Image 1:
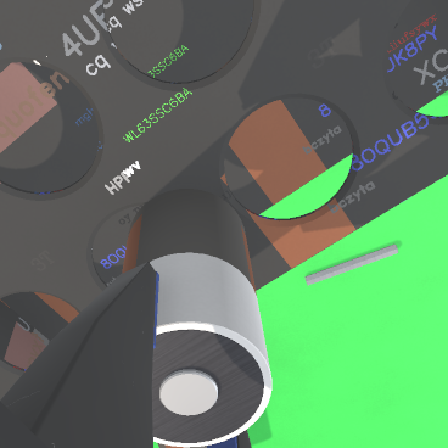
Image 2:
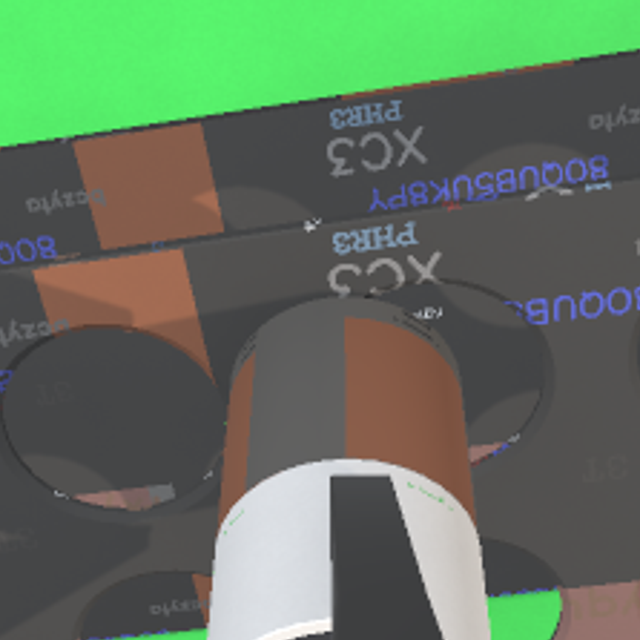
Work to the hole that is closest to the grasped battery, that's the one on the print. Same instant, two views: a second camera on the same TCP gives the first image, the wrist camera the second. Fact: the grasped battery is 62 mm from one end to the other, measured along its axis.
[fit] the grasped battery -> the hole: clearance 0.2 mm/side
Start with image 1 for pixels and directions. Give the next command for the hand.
Tilt the grasped battery's rear end 2.5° further from the camera, pivoting on its leading end. Shift the grasped battery 10.3 mm to the left and 6.0 mm further from the camera. Then push it straight in.
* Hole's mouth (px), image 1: (150, 259)
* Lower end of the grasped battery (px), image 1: (186, 243)
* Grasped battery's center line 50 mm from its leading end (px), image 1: (188, 355)
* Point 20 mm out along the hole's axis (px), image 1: (147, 300)
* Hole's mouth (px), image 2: (428, 388)
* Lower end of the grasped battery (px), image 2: (345, 391)
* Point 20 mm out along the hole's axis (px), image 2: (437, 473)
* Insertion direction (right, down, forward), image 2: [0.02, -0.60, 0.80]
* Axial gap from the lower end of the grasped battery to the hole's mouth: 0.8 mm
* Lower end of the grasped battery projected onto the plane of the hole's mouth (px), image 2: (345, 388)
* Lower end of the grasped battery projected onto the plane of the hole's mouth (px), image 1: (186, 241)
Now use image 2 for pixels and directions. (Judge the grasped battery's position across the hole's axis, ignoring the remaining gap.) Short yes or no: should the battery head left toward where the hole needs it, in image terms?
No
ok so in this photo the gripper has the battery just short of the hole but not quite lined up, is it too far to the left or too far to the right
too far to the left
